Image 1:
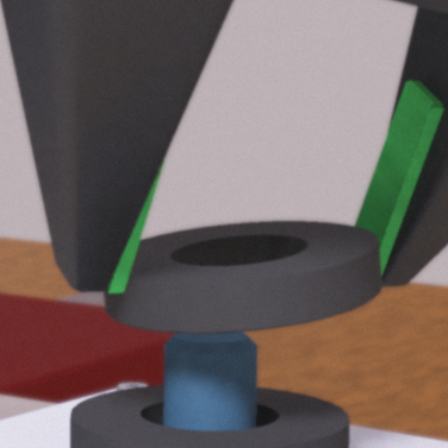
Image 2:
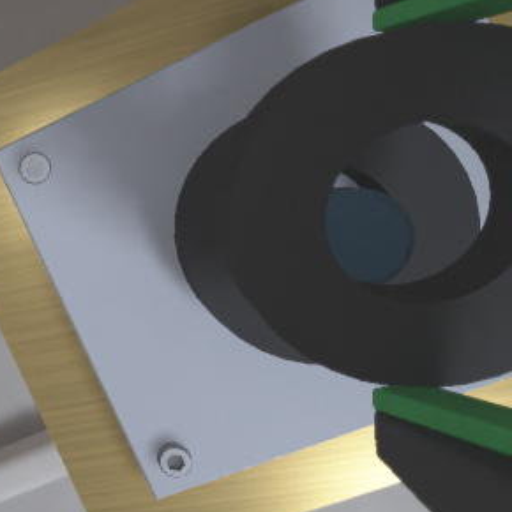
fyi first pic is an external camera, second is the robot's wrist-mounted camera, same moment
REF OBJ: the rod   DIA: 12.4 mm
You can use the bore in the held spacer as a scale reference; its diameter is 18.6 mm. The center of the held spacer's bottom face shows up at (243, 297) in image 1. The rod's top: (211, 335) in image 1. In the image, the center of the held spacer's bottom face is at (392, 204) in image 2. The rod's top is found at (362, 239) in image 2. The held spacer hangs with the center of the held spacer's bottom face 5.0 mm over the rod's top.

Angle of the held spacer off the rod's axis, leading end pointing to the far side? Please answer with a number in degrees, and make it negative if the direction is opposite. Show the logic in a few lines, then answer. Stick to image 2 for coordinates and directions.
Leading end at (392, 204)
10 mm back along its center line: (450, 221)
If it were straight, that would be at (450, 208)
The difference has a component of 2.7 px to the far side
At about 12.04 px/mm, that's 2.7 / 12.04 = 0.2 mm
Its tail end leans asin(0.2 / 10) = 1° that way, so its leading end points to the near side
=> -1
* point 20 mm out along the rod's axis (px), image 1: (213, 186)
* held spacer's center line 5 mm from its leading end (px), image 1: (240, 260)
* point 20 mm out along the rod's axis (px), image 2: (477, 264)
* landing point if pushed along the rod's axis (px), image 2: (370, 202)
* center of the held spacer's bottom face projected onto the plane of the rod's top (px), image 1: (243, 333)
